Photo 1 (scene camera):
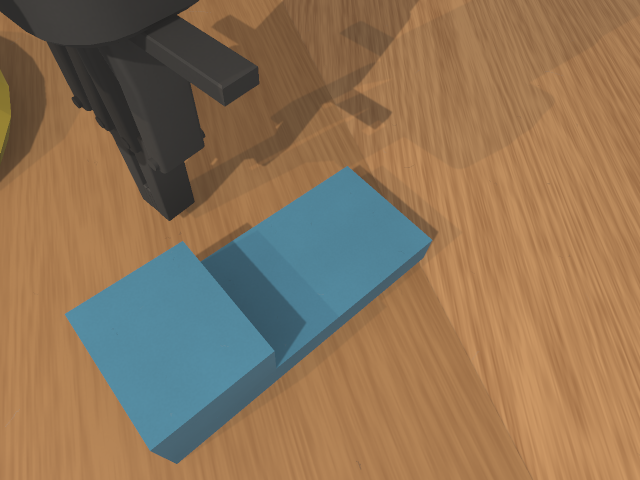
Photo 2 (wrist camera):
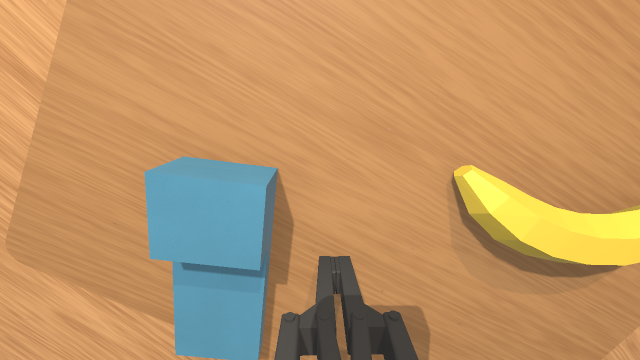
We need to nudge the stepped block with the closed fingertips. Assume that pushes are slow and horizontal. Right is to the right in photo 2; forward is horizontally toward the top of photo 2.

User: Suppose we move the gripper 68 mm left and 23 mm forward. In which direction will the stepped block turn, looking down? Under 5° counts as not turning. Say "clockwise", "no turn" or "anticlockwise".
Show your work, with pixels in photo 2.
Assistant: The push goes from (334, 266) to (222, 234).
In photo 2, it goes mostly left.
The center of mass is at (221, 253). Projected to the push's height, it's at (224, 248).
The push's line passes above the center of mass.
Pushing left, above the center of mass, turns it counterclockwise.
Answer: anticlockwise

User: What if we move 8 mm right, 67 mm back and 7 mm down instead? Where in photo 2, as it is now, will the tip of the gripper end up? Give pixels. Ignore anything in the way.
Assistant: (343, 339)
